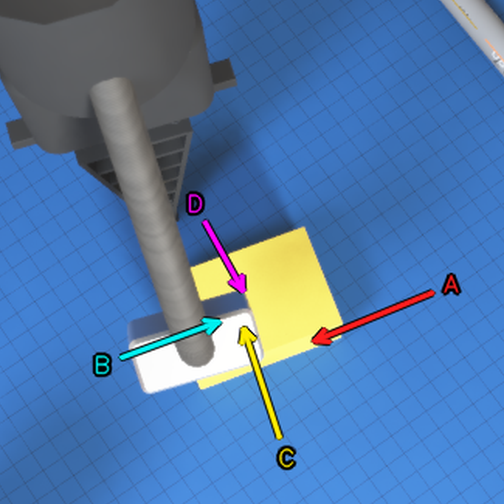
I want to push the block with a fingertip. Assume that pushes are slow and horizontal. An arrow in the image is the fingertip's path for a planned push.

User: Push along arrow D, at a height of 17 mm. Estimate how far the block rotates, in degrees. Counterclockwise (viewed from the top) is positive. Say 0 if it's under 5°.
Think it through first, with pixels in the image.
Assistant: The push goes from (205, 222) to (242, 289).
In the image, it goes mostly down.
The center of mass is at (252, 309).
The push's line passes through the center of mass.
Pushing down, through the center of mass, slides it with almost no turn.
Answer: 0
